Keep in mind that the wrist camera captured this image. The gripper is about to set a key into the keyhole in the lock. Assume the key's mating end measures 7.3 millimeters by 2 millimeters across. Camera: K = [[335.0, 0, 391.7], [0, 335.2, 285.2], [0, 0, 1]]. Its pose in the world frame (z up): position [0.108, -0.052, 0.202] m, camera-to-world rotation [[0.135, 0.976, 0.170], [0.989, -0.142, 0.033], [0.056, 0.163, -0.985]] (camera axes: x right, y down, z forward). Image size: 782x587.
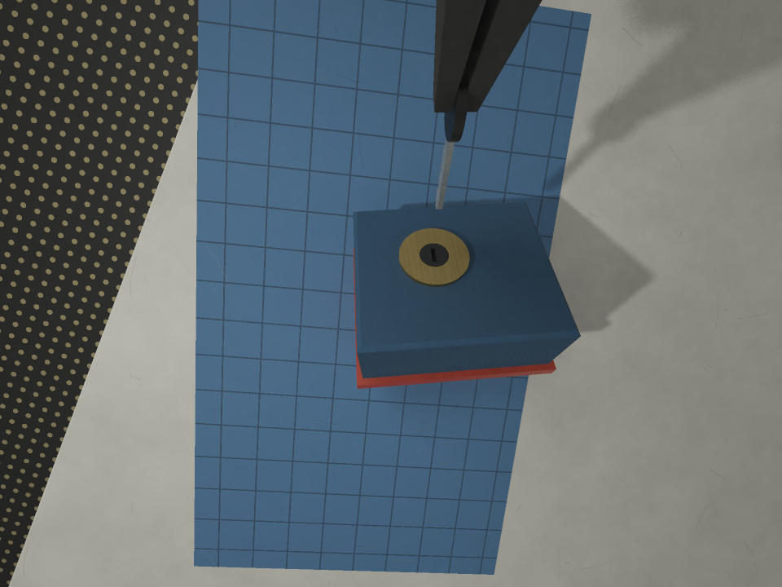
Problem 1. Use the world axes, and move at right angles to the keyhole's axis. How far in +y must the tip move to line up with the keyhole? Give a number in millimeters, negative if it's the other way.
0.1

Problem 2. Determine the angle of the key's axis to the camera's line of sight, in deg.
45.9°

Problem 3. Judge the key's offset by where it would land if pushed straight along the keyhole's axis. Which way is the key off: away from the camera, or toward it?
away

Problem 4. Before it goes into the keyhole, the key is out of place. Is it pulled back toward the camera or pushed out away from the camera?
Pushed out

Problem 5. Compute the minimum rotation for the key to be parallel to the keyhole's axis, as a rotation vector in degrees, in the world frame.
[0, 0, 0]

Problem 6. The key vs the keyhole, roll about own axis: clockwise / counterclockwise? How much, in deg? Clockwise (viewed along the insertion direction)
clockwise, 3.4°

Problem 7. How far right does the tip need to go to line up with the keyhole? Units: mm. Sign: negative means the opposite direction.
1.7

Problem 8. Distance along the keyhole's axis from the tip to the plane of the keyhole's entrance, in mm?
24.6 mm

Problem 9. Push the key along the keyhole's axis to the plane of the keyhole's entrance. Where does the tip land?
[431, 246]

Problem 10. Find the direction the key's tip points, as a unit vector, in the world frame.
[0.66, -0.05, -0.75]

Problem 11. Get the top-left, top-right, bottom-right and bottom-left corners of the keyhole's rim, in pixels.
[430, 248], [435, 247], [438, 261], [432, 261]

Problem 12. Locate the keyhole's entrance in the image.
[434, 254]

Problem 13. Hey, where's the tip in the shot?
[438, 207]

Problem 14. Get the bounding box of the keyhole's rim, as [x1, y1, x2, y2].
[430, 247, 438, 261]

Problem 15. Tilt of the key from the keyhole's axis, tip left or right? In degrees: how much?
left, 0.1°
